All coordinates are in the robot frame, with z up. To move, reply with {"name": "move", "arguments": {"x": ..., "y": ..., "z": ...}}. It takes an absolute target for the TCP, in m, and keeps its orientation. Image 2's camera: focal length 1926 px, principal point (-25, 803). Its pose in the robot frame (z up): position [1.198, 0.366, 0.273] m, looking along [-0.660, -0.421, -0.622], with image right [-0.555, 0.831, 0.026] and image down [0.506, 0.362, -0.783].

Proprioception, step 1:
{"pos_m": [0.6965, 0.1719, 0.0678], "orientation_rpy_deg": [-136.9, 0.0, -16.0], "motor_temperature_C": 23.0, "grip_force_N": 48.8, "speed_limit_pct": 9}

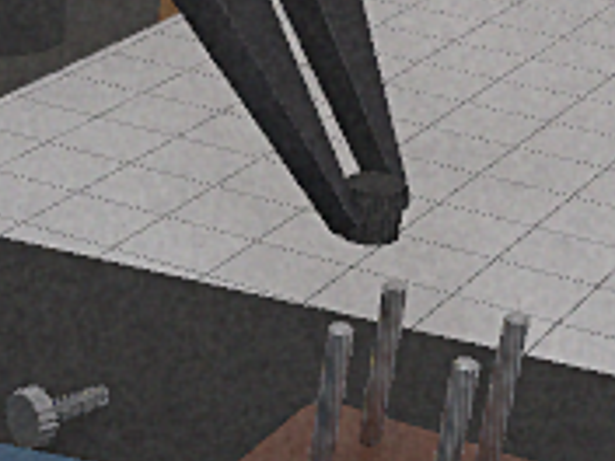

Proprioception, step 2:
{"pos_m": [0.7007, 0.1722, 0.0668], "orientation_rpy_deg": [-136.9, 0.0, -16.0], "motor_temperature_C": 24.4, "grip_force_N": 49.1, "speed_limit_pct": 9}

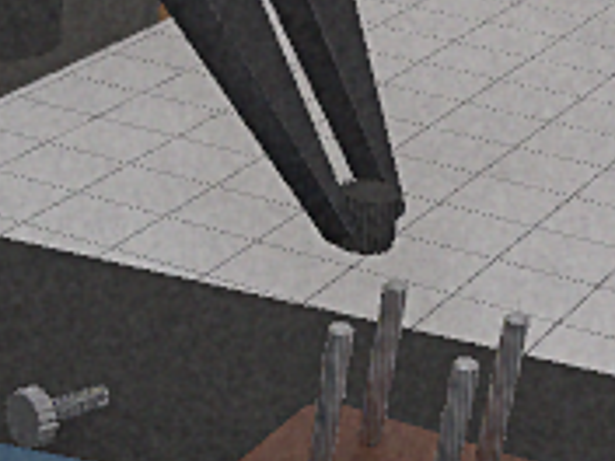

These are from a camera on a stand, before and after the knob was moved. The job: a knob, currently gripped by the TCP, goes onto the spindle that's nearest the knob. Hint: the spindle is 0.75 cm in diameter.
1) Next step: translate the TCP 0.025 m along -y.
{"name": "move", "arguments": {"x": 0.7007, "y": 0.1472, "z": 0.0668}}
